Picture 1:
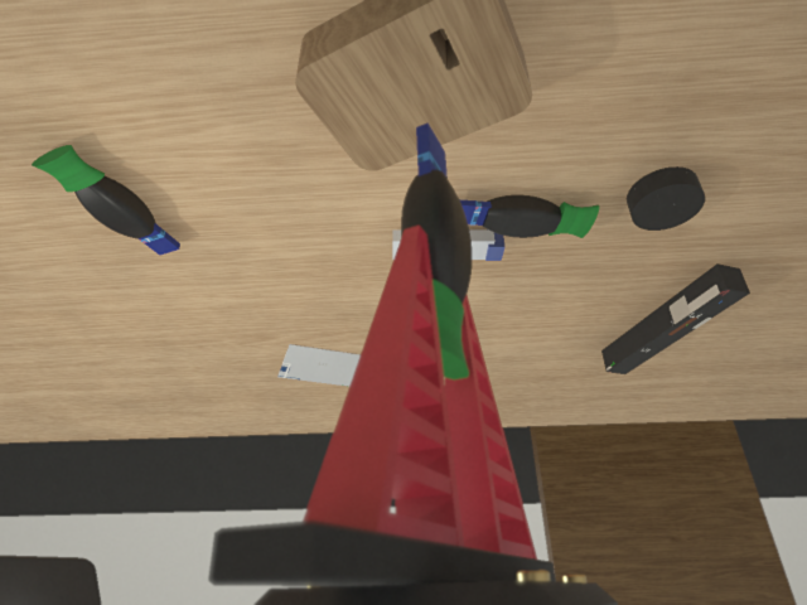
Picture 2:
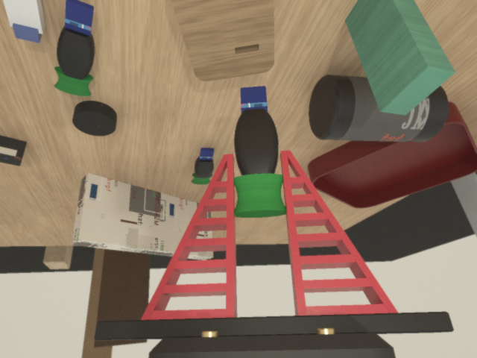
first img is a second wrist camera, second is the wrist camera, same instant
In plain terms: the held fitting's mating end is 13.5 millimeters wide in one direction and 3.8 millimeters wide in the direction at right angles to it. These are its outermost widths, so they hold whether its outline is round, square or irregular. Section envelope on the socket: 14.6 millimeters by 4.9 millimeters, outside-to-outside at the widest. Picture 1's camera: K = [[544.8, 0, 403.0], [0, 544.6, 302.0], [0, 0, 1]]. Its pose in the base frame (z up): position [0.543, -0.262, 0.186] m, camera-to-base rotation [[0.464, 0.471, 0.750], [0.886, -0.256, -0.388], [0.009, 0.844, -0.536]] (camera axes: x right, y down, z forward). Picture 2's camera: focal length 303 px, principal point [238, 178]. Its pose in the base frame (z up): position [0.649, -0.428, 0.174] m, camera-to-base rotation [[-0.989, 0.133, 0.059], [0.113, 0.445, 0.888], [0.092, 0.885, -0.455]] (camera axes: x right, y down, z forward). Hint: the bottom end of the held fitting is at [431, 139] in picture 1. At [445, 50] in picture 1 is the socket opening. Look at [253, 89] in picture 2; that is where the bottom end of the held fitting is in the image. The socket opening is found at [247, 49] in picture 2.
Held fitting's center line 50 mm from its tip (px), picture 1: [439, 285]
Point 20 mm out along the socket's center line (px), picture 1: [448, 88]
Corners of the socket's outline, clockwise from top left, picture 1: [429, 34], [442, 28], [460, 64], [447, 70]
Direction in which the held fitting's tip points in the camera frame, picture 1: [-0.02, -0.88, 0.47]
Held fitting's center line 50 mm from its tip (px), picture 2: [257, 170]
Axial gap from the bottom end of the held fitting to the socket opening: 38.8 mm
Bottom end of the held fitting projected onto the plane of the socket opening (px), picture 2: [245, 40]
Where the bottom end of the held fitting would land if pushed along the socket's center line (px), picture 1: [426, 60]
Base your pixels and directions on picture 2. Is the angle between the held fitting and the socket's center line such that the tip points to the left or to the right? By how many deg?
Right, 4.0 deg
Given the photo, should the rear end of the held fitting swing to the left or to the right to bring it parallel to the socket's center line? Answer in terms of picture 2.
Right
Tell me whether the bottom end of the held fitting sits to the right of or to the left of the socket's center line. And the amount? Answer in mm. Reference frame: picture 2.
Left, 0.1 mm
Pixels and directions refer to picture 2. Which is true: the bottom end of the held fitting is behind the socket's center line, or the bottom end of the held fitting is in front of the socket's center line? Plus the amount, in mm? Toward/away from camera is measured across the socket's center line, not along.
In front, 6.9 mm
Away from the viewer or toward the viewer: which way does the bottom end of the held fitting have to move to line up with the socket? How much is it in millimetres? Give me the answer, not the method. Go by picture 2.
Away, 6.9 mm
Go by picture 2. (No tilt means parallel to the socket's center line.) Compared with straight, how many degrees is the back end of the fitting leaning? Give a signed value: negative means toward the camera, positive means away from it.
-1.6°
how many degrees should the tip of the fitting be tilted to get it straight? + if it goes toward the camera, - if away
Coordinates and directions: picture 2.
+1.6°
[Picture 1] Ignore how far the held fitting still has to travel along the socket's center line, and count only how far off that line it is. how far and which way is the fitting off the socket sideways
6.3 mm left
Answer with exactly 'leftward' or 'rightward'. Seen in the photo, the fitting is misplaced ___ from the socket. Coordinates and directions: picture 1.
leftward
